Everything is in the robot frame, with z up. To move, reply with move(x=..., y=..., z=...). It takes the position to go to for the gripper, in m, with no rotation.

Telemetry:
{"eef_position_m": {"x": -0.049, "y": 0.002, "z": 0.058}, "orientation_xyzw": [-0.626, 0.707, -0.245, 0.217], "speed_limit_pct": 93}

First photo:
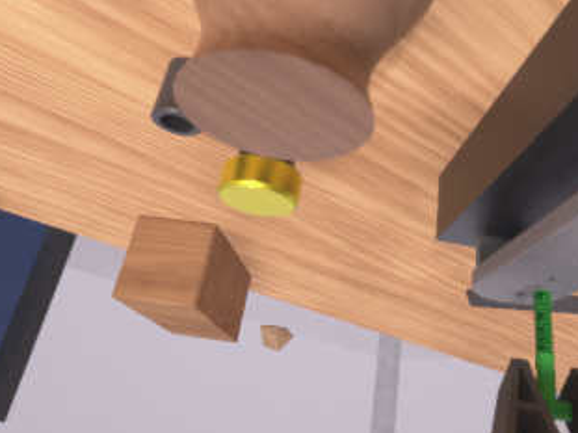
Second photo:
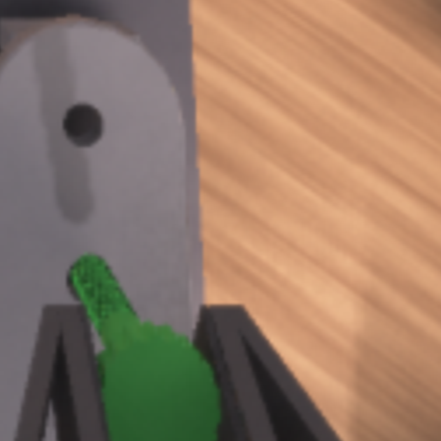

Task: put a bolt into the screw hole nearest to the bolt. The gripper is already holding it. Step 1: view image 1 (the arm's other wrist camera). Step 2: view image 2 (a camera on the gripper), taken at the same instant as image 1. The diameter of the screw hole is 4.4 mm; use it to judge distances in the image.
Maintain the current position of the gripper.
move(x=-0.049, y=0.002, z=0.058)

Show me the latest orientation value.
[-0.626, 0.707, -0.245, 0.217]
